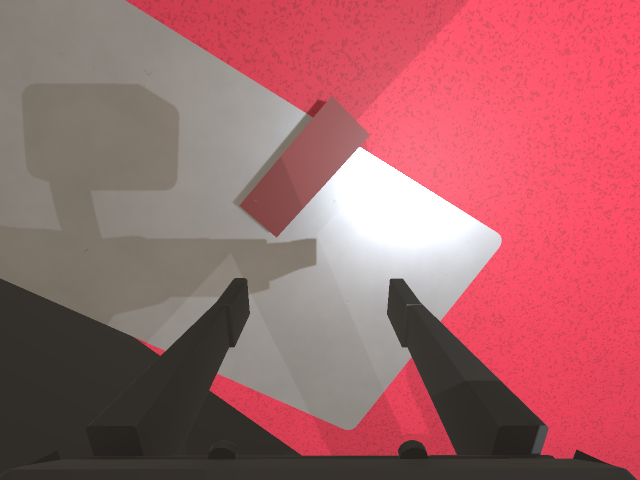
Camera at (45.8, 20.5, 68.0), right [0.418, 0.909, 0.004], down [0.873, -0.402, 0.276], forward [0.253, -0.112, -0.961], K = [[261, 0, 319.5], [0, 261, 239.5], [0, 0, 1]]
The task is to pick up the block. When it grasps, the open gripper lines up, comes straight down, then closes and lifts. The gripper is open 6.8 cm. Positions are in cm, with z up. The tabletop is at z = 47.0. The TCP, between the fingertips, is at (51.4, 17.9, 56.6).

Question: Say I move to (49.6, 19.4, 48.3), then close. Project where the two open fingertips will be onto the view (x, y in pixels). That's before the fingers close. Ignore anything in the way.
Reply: (283, 218) and (371, 218)

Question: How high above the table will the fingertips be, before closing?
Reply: 1.3 cm

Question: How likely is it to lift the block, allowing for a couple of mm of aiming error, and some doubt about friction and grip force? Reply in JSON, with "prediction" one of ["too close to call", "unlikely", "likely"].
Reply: {"prediction": "unlikely"}

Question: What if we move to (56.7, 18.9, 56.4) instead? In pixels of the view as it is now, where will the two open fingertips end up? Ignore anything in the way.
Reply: (313, 368) and (438, 368)

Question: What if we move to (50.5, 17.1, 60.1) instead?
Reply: (191, 333) and (384, 333)

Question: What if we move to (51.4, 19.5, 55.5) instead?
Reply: (281, 274) and (412, 275)

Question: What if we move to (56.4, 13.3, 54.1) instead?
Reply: (233, 368) and (338, 368)

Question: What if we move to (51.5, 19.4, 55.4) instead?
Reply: (281, 276) and (410, 276)

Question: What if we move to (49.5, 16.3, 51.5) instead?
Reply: (233, 245) and (336, 245)

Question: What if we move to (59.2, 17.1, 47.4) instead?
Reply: (308, 321) and (383, 321)

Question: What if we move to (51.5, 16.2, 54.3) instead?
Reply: (234, 290) and (351, 290)
